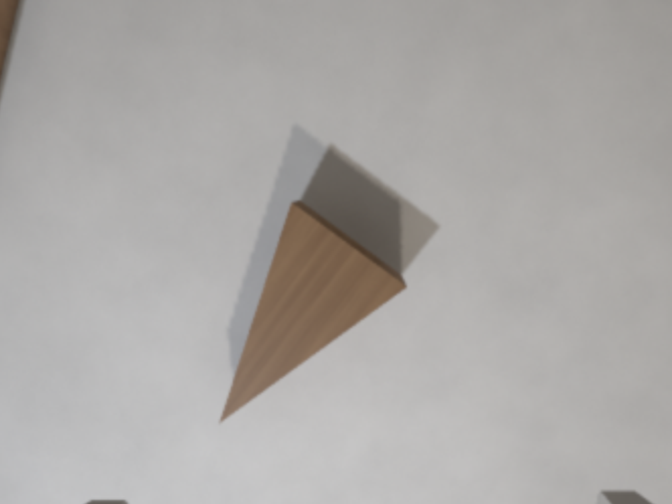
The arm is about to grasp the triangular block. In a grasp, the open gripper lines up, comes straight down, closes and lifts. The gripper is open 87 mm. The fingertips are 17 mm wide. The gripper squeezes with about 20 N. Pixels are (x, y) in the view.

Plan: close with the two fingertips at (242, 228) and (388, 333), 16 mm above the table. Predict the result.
It's held firmly, and lifts cleanly.
